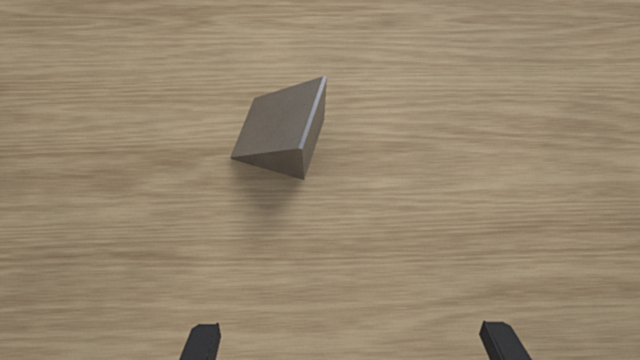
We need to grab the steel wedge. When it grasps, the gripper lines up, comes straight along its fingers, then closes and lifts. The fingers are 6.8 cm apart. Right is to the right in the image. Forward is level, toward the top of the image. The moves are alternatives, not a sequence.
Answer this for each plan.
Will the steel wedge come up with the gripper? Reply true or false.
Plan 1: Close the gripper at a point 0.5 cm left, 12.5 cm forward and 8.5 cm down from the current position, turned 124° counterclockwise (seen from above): false
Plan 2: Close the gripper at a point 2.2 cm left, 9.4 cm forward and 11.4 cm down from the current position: false
